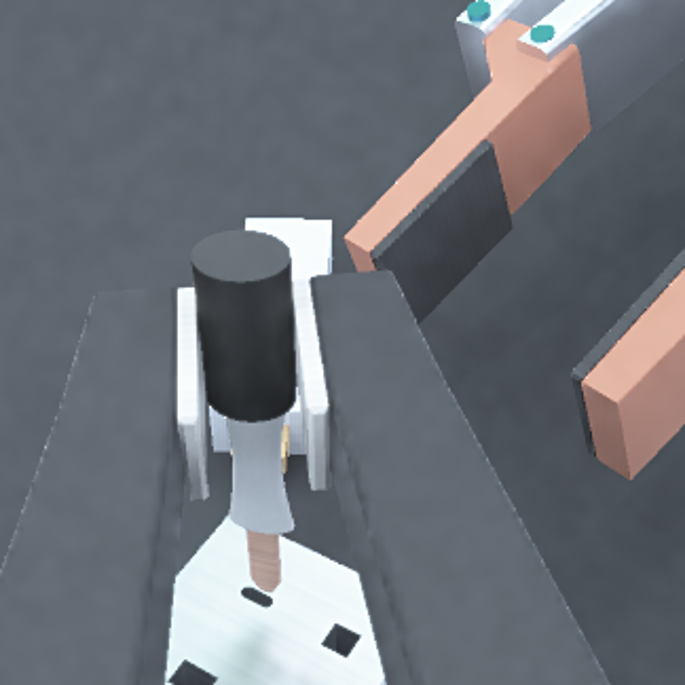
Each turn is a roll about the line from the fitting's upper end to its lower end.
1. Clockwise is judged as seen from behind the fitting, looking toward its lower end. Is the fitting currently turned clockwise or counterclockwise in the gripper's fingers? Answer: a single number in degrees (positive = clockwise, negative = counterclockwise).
20
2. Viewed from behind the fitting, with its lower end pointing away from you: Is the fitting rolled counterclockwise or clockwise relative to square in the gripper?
clockwise
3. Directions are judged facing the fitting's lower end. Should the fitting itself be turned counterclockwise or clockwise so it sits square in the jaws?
clockwise
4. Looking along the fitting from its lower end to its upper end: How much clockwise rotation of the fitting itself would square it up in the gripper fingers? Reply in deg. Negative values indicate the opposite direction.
20
